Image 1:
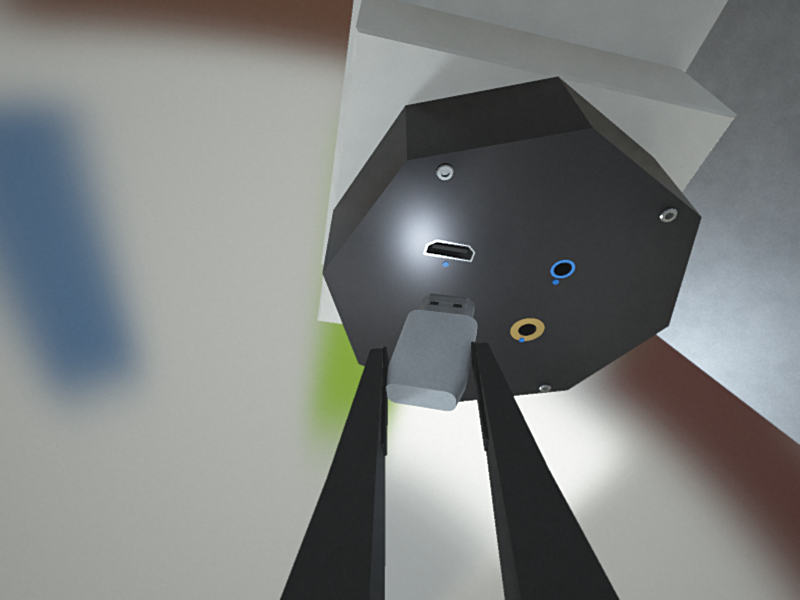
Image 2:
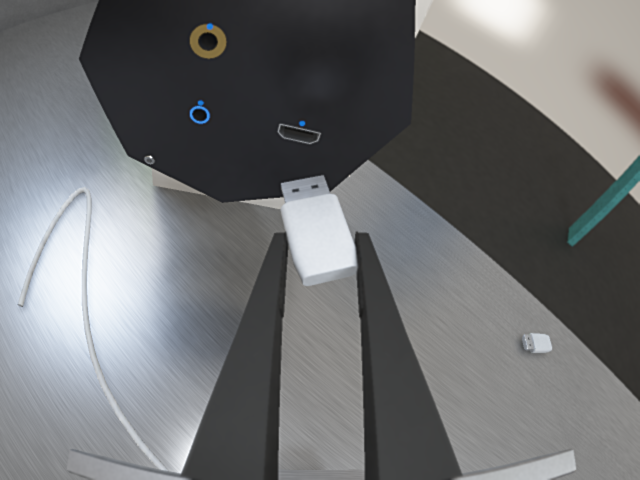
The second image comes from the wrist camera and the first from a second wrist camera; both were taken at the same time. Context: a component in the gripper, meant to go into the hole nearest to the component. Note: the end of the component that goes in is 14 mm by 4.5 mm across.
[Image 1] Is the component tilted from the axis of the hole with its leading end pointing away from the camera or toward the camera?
Away
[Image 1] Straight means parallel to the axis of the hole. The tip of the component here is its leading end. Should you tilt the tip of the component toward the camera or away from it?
toward
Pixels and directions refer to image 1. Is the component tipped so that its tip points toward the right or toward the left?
Its tip points toward the right.
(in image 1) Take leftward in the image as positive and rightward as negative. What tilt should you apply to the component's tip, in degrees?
14°
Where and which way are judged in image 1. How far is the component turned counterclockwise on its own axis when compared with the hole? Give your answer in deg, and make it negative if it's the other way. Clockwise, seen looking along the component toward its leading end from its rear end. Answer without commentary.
17
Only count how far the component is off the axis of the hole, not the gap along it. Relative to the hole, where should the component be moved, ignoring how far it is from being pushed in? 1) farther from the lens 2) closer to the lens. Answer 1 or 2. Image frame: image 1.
1
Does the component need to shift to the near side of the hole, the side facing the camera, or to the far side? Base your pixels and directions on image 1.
far
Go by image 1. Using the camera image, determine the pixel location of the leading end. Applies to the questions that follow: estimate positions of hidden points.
[448, 301]
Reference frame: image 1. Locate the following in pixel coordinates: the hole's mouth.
[450, 250]
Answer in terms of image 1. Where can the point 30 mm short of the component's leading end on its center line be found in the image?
[424, 383]
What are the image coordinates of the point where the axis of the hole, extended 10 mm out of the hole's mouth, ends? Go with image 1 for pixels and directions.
[453, 271]
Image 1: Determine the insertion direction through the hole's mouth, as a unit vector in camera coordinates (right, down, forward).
[0.00, -0.70, 0.72]
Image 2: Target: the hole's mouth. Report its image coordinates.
[298, 134]
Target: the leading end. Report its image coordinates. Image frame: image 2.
[302, 183]
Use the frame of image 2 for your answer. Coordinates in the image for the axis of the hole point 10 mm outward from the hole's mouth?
[297, 151]
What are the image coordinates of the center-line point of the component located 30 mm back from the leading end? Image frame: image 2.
[326, 262]
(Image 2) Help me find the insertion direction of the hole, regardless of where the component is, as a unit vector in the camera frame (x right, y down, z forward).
[0.00, -0.78, 0.62]
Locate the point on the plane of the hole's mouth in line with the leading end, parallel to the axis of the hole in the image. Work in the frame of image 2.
[304, 138]
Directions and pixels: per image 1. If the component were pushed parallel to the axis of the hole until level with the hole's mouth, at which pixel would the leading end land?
[442, 245]
